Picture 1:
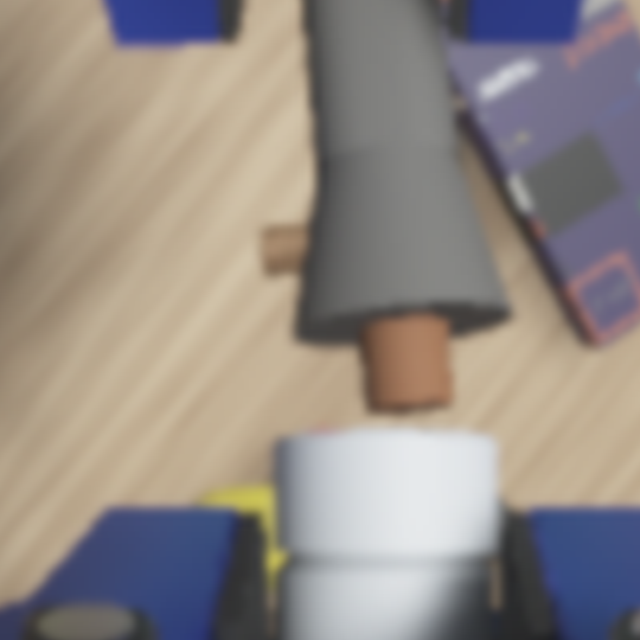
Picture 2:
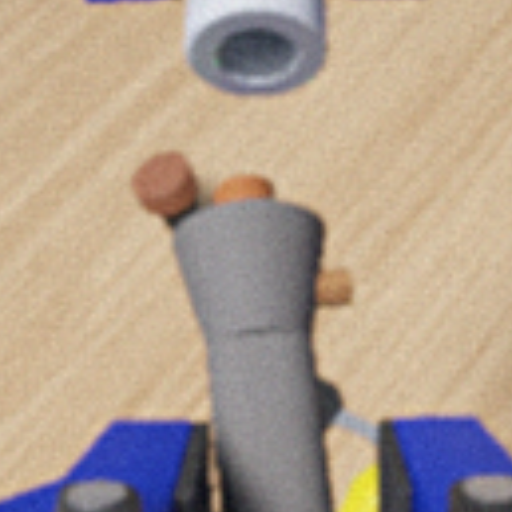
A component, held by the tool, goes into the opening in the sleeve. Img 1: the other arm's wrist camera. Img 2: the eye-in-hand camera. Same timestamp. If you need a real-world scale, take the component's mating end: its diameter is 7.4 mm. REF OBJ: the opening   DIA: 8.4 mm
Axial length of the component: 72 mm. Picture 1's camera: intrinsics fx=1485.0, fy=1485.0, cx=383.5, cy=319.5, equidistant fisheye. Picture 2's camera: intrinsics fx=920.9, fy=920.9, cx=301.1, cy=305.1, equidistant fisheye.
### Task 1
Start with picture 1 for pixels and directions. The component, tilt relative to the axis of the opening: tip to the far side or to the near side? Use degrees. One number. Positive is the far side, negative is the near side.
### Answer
-2
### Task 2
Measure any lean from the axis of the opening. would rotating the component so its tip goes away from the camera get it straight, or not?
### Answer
yes
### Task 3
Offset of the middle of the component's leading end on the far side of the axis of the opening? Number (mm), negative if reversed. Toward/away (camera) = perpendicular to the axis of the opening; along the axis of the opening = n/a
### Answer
19.5
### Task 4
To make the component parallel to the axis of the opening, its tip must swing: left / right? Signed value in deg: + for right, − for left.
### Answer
-5
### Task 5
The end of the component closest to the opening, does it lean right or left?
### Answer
It leans right.
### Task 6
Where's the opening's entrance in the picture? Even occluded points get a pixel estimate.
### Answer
[383, 439]
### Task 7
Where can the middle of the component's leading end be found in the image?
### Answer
[410, 408]
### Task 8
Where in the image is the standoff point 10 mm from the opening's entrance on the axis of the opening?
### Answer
[383, 291]
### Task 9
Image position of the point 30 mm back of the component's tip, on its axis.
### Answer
[375, 57]
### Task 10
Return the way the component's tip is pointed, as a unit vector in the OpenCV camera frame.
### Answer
[0.09, 0.98, -0.20]
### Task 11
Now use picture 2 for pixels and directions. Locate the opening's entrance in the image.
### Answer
[256, 56]
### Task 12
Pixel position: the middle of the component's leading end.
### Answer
[244, 189]
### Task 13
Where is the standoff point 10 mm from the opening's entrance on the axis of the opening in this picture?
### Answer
[255, 133]
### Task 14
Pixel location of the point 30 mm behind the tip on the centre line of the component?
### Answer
[269, 433]
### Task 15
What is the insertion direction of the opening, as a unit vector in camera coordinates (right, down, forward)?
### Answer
[-0.02, -0.90, 0.43]
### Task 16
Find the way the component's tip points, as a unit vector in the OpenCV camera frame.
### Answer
[-0.11, -0.91, 0.39]
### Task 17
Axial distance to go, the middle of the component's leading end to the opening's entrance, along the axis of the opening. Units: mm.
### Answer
4.1 mm
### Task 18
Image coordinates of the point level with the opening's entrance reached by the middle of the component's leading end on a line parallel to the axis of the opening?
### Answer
[245, 161]
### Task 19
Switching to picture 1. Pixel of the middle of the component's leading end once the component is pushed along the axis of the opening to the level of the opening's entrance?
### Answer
[410, 459]
